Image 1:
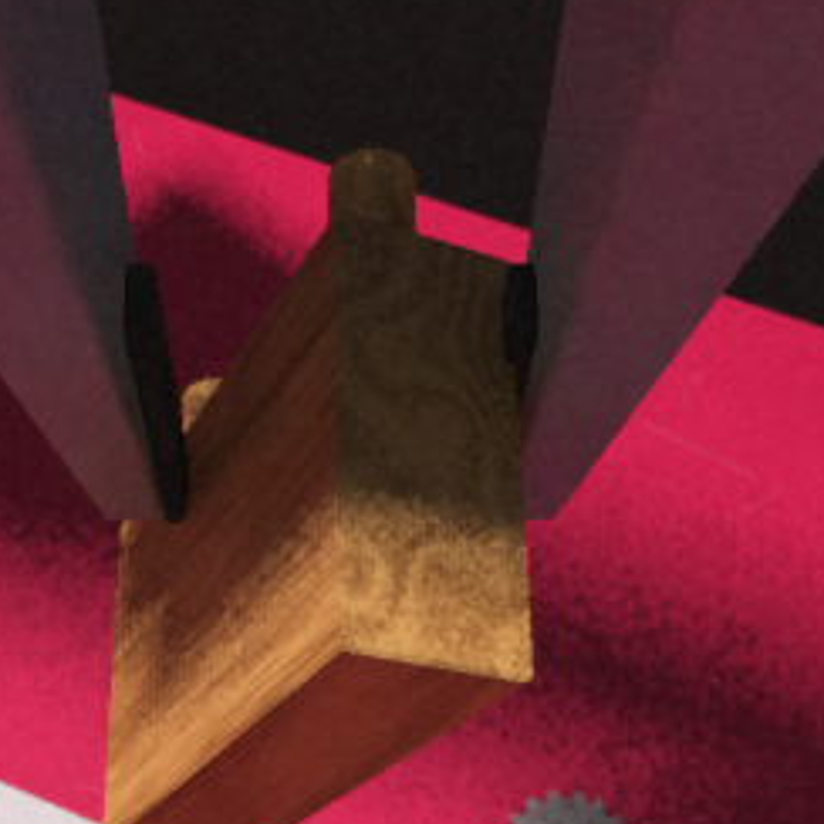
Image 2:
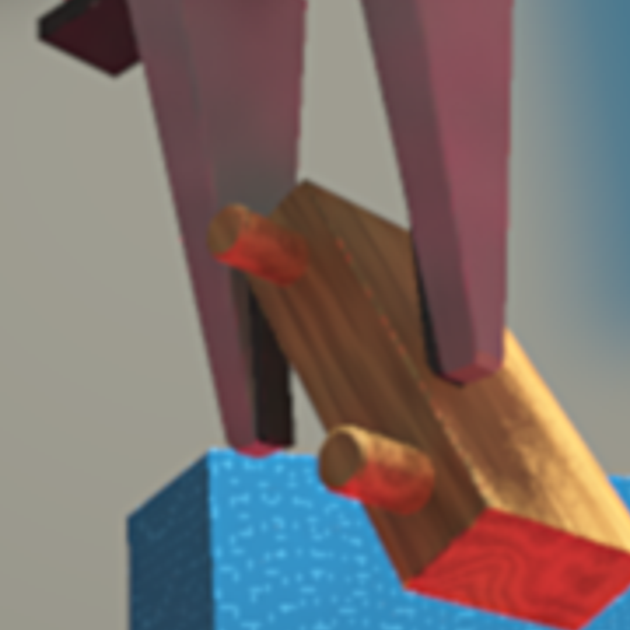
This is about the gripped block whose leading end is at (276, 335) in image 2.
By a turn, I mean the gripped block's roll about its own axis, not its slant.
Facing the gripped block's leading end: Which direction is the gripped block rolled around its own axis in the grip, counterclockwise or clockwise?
Counterclockwise
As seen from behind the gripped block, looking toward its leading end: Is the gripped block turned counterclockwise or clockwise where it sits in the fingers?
Clockwise
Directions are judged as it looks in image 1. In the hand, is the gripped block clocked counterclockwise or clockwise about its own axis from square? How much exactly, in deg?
Clockwise, 24 deg
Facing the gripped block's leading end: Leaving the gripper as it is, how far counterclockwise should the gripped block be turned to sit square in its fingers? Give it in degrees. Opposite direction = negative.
-24
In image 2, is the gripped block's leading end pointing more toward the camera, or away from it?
Toward
